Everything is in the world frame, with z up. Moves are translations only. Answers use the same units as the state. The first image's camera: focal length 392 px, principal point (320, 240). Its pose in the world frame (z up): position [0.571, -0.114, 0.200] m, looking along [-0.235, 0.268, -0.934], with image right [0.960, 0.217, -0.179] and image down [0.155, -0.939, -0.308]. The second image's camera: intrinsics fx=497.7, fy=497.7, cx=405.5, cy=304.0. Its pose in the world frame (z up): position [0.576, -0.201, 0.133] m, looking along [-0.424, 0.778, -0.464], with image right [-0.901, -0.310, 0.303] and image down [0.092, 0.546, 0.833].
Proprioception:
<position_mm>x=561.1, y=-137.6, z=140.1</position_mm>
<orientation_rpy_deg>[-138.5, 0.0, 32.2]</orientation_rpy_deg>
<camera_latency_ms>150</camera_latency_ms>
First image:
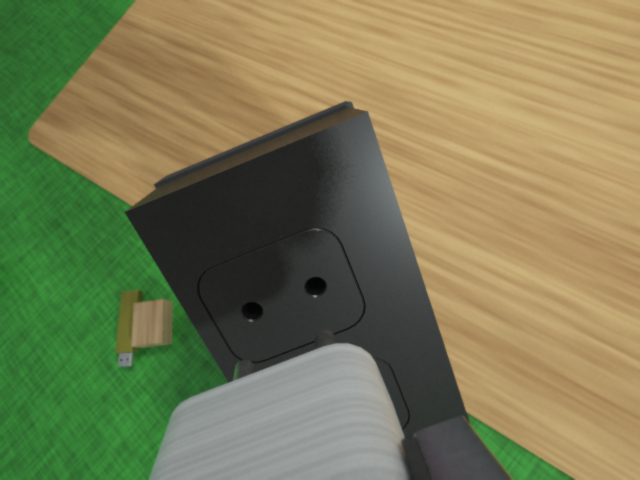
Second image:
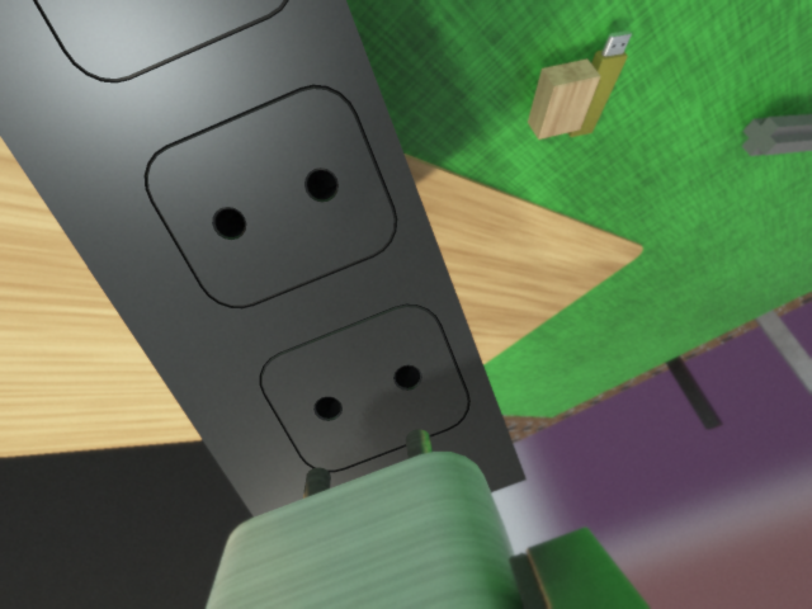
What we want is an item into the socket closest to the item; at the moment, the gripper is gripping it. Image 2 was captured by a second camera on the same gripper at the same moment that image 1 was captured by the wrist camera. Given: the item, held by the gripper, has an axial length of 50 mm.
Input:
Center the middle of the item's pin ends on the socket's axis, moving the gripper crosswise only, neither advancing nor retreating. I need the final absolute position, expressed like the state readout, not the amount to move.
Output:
x=560.9, y=-137.3, z=140.5
